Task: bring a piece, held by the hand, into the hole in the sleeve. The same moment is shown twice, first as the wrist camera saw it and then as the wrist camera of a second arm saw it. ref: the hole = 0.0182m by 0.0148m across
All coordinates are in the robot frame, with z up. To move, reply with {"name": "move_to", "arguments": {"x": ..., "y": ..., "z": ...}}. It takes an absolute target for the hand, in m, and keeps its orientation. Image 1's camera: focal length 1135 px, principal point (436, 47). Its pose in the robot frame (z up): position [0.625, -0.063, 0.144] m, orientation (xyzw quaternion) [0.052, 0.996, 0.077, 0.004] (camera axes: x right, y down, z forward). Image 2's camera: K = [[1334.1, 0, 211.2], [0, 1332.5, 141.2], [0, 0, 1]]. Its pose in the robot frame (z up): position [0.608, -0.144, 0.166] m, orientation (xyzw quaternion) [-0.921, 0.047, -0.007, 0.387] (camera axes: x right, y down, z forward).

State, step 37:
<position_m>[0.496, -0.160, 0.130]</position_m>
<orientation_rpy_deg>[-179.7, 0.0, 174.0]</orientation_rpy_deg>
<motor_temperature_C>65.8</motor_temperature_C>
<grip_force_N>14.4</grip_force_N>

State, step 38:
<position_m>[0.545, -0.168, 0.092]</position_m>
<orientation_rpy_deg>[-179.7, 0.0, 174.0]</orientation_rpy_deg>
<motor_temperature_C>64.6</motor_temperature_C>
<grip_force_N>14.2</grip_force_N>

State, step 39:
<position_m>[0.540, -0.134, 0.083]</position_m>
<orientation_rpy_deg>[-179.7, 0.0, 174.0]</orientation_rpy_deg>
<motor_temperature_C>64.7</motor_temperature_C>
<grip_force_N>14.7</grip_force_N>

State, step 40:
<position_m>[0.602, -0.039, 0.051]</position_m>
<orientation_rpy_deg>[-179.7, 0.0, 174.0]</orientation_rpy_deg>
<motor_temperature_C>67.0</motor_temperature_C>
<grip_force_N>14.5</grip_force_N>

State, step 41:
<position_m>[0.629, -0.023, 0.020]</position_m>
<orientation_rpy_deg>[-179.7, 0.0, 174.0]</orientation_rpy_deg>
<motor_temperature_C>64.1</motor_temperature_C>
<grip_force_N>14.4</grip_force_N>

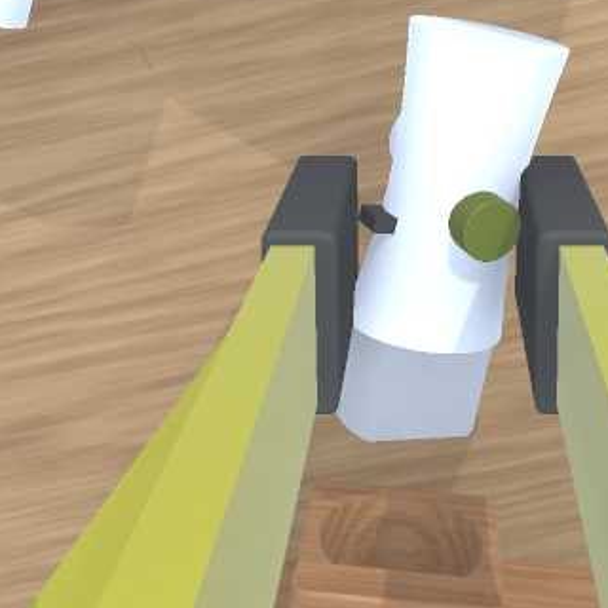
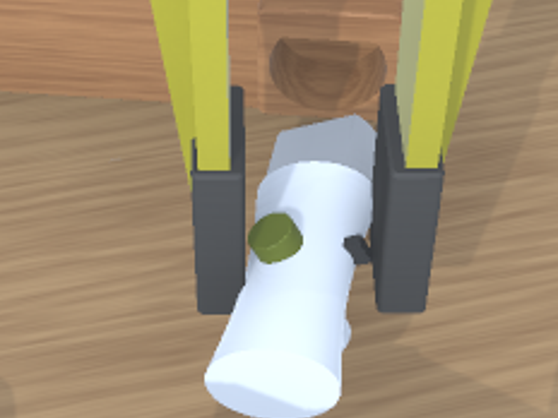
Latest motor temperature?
64.1 C
